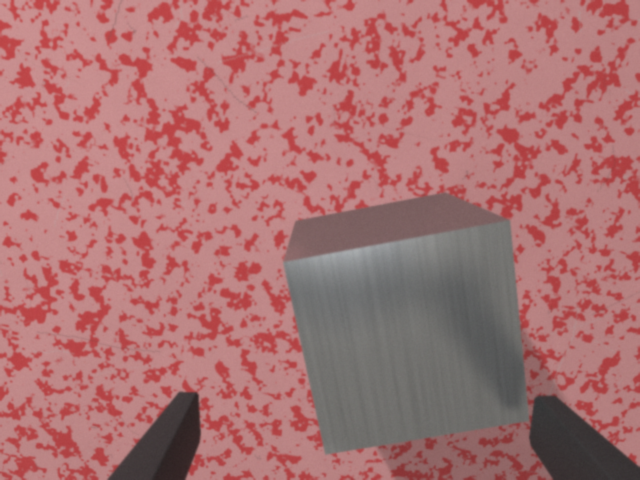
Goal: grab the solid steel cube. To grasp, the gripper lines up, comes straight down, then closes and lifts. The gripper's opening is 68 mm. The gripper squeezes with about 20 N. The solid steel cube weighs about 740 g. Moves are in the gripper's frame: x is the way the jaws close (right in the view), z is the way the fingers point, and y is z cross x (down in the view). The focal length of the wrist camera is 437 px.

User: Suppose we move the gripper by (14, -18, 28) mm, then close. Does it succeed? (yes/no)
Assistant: yes
